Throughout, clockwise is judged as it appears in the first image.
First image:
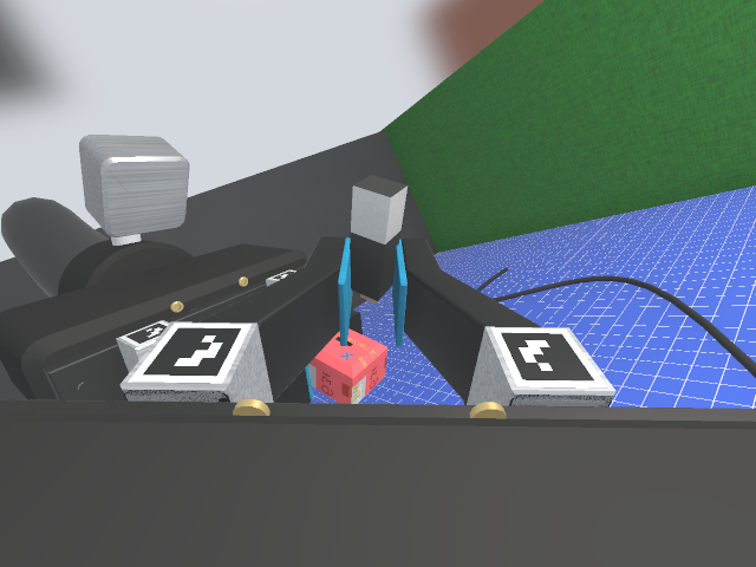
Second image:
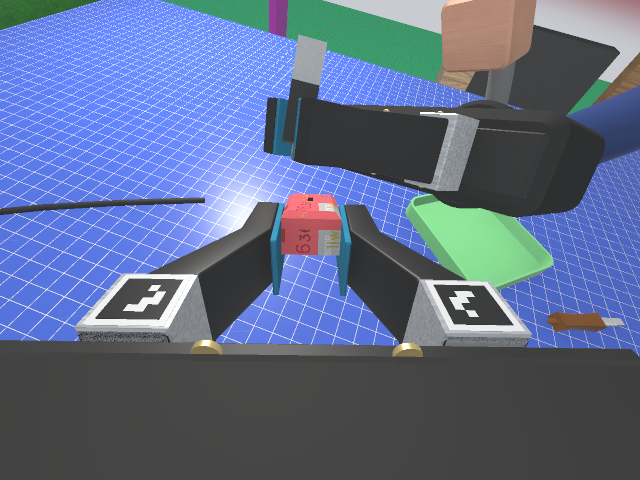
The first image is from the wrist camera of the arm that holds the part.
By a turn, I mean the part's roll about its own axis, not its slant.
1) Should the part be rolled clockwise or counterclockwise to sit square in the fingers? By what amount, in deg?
counterclockwise, 29°
